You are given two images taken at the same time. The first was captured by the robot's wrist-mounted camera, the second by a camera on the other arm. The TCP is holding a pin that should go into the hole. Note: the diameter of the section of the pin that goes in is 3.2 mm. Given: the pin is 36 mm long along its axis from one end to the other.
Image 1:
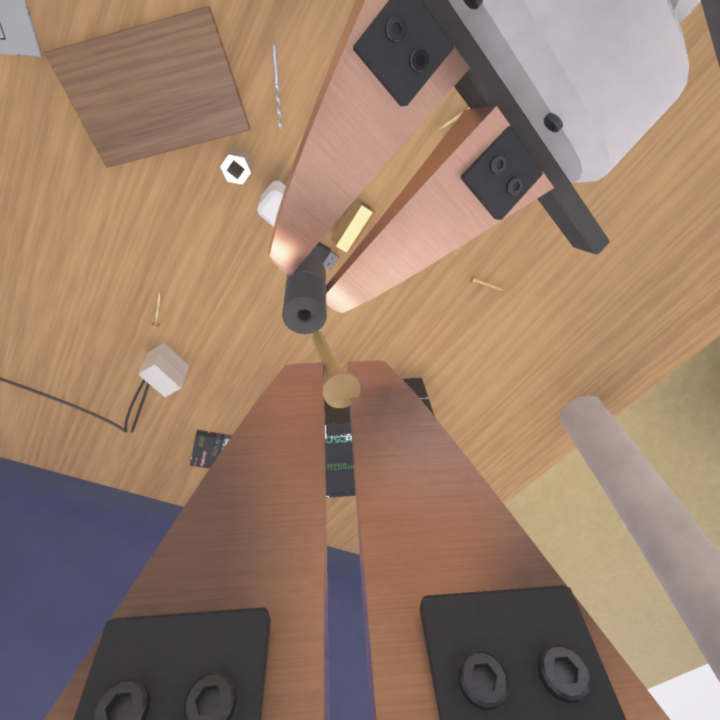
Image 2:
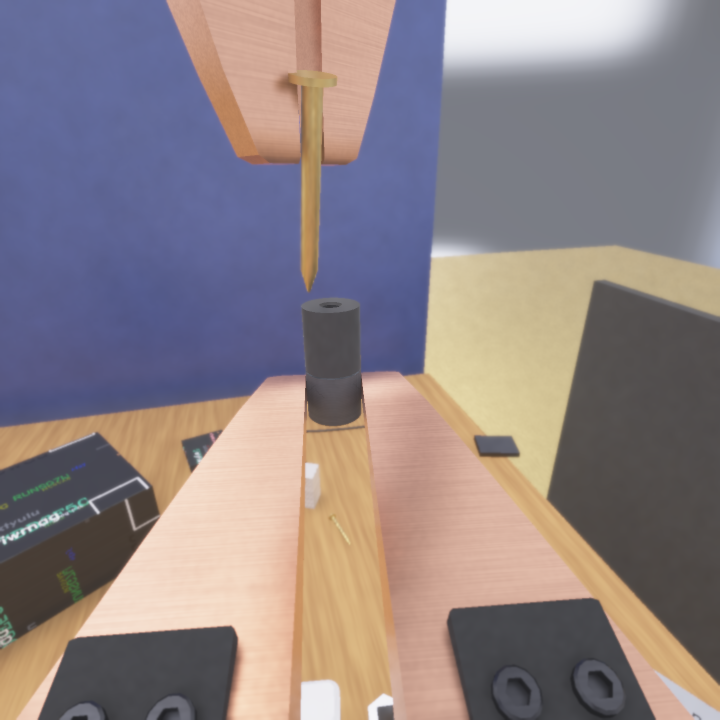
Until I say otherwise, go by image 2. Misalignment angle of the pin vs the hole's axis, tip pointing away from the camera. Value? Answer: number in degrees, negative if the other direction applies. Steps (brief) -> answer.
If it were straight, the pin would be seen about 77° from end-on
It's seen about 59° from end-on
Its tail end leans 77 - 59 = 18° closer to the camera, so its tip points farther from the camera
So: +18
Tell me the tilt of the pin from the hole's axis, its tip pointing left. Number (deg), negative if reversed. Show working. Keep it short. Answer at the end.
Tip at (308, 292)
30 mm back along its center line: (311, 118)
If it were straight, that would be at (298, 115)
The difference has a component of 14.0 px right
At about 6.36 px/mm, that's 14.0 / 6.36 = 2.2 mm
Its tail end leans asin(2.2 / 30) = 4° that way, so its tip points left
So: +4
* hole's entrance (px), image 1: (304, 316)
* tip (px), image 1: (315, 331)
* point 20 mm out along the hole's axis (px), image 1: (302, 365)
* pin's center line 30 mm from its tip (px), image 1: (336, 378)
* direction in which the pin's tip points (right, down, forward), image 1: [-0.23, -0.37, 0.90]
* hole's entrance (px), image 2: (330, 304)
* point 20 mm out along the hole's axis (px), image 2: (326, 195)
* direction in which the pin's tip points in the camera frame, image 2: [-0.09, 0.76, 0.64]
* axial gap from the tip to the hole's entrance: 2.6 mm
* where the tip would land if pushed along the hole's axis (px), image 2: (309, 304)
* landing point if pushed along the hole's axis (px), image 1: (315, 326)
